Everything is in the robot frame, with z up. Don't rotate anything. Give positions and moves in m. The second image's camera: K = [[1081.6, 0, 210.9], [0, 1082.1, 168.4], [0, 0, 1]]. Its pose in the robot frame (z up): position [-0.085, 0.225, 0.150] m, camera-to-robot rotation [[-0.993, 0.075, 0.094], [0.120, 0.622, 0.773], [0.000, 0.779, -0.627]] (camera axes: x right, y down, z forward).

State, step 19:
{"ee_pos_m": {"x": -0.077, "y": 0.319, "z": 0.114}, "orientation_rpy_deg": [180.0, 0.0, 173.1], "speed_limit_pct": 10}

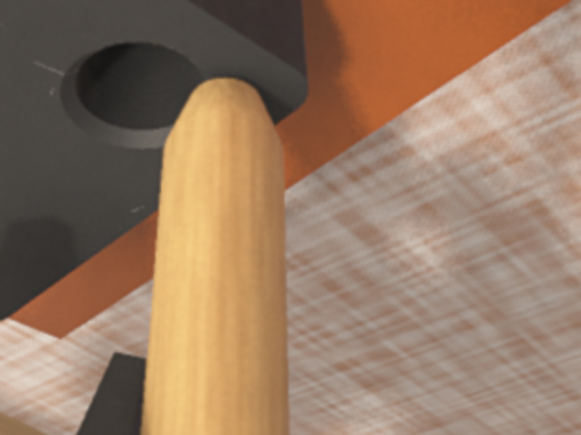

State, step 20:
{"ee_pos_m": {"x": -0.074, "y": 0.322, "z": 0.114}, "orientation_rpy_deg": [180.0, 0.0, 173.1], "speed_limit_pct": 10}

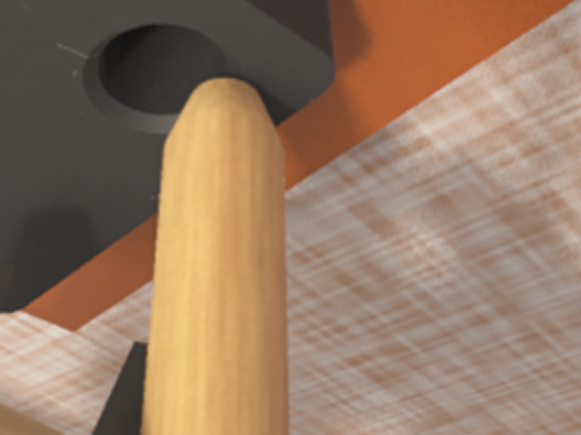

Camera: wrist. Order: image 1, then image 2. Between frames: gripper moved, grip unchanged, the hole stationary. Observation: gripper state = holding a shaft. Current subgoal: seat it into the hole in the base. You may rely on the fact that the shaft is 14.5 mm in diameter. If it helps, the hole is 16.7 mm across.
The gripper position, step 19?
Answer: {"x": -0.077, "y": 0.319, "z": 0.114}
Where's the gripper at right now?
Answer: {"x": -0.074, "y": 0.322, "z": 0.114}
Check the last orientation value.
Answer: [180.0, 0.0, 173.1]
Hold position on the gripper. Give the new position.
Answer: {"x": -0.074, "y": 0.322, "z": 0.114}
